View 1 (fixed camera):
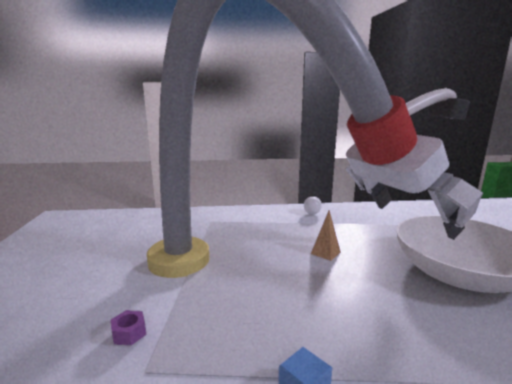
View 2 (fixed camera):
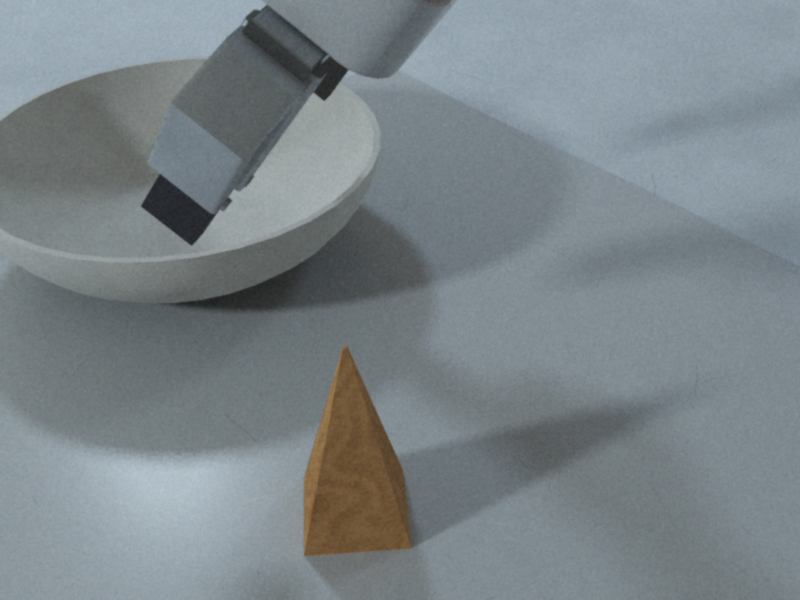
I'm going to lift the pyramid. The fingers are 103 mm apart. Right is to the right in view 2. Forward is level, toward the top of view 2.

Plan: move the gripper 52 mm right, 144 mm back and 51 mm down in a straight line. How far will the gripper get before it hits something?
All the way
